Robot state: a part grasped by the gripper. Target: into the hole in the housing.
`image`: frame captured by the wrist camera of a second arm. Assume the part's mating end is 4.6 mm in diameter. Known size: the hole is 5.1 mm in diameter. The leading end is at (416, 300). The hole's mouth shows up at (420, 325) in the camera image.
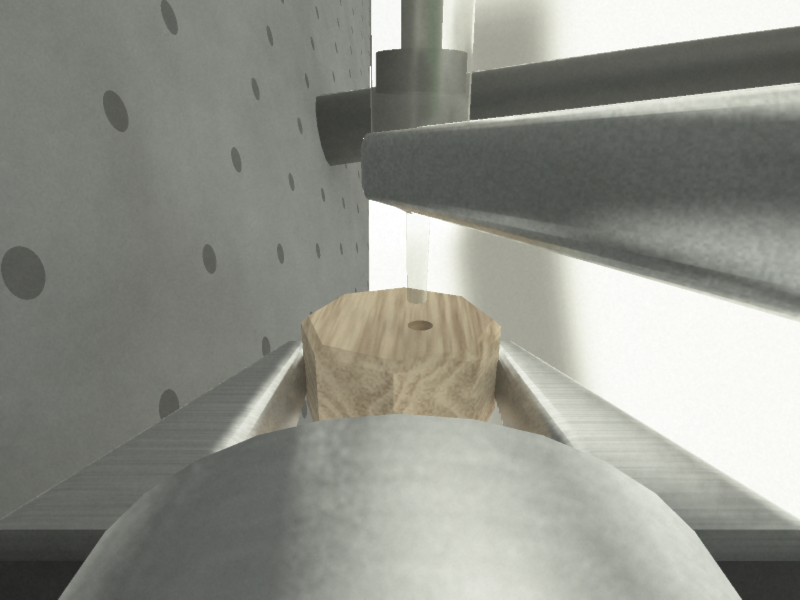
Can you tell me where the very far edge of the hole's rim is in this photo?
(420, 320)
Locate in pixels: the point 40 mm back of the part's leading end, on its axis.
(420, 74)
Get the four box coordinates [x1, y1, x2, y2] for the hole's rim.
[407, 320, 432, 330]
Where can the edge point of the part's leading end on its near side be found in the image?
(416, 303)
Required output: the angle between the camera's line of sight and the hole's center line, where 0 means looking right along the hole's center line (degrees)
66°
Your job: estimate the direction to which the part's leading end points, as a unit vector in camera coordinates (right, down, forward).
[-0.01, 0.94, 0.34]
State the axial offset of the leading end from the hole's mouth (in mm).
6 mm
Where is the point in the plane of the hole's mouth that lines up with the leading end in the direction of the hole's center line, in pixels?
(416, 331)
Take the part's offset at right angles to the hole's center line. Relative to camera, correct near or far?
Far
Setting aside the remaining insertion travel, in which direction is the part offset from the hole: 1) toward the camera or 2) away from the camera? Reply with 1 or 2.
1
